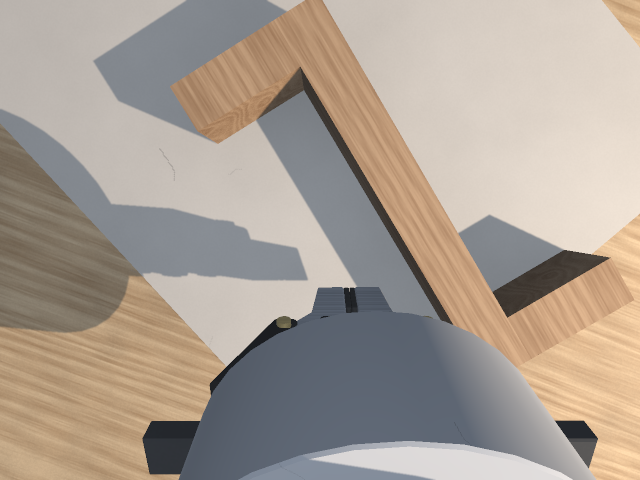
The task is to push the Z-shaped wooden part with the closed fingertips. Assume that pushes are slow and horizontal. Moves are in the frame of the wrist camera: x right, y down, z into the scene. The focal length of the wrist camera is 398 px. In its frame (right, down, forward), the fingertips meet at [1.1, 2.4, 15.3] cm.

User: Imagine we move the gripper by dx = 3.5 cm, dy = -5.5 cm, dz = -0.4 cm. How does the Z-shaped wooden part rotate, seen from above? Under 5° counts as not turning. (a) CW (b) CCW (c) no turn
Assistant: b
